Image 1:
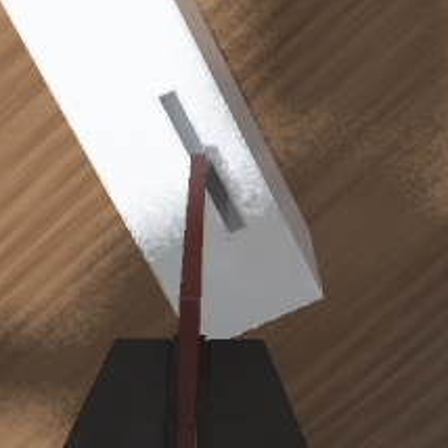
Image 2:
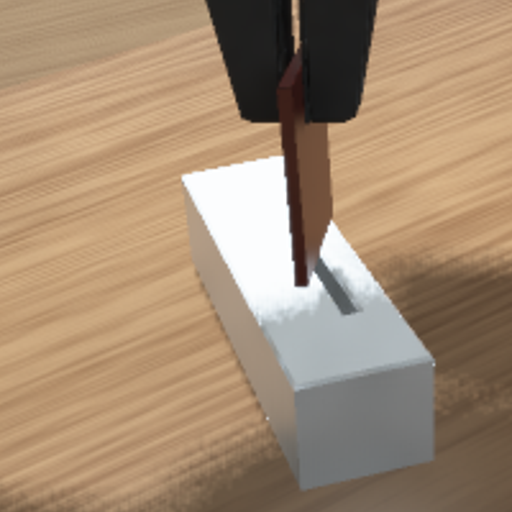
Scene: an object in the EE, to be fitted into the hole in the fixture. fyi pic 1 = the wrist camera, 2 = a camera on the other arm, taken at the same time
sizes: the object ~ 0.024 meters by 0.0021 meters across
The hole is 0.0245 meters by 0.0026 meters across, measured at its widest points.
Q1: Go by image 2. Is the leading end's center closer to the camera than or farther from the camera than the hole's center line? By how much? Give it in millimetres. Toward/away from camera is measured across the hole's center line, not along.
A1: 6 mm closer
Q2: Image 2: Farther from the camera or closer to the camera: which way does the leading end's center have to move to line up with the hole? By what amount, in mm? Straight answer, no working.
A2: 6 mm farther
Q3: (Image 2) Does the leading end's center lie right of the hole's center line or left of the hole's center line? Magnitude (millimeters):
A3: 2 mm left
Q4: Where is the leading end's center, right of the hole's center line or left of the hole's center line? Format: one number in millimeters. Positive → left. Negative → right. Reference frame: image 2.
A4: 2
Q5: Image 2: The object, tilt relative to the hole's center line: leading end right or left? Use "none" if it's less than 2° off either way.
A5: none
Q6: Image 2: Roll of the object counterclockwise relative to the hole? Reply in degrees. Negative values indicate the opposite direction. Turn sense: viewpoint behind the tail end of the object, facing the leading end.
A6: -27
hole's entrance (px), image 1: (202, 165)
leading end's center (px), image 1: (196, 232)
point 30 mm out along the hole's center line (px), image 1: (201, 288)
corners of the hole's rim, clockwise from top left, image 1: (157, 99), (174, 92), (245, 229), (229, 236)
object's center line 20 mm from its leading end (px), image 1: (190, 325)
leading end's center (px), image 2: (315, 249)
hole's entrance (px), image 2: (327, 276)
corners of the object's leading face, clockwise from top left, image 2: (320, 214), (333, 214), (308, 288), (294, 288)
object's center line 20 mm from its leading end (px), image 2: (305, 133)
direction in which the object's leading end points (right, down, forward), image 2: [0.14, 0.83, 0.55]
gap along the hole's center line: 8 mm
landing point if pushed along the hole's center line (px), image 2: (317, 294)
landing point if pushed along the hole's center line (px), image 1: (196, 202)
